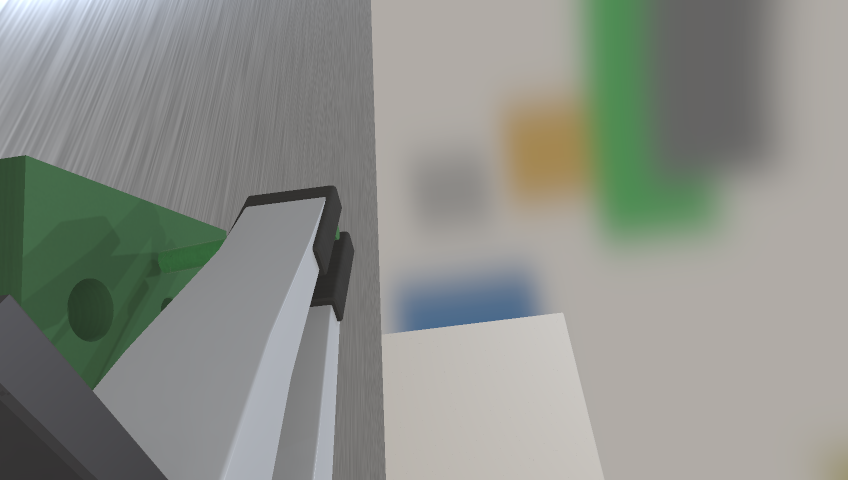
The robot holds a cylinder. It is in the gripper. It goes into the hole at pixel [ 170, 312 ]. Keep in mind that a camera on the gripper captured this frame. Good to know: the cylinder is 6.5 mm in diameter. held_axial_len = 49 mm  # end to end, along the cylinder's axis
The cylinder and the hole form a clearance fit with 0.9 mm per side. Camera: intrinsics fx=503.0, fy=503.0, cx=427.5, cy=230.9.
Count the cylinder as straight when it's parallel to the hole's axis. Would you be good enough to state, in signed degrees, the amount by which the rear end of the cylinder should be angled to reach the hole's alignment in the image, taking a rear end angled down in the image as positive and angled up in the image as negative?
+4°
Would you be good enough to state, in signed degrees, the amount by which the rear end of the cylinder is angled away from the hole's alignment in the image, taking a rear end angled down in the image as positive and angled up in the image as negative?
-4°
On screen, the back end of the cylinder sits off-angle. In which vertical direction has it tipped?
Up
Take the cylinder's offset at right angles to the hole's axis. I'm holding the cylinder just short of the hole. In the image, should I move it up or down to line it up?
down
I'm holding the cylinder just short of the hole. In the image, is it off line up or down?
up
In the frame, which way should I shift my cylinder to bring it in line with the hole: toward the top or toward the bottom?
bottom
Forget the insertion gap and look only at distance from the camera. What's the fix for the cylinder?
Move it away from the camera.
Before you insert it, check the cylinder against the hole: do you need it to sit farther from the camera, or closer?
Farther
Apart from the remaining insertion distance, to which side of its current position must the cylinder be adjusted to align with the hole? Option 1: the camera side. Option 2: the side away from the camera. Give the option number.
2
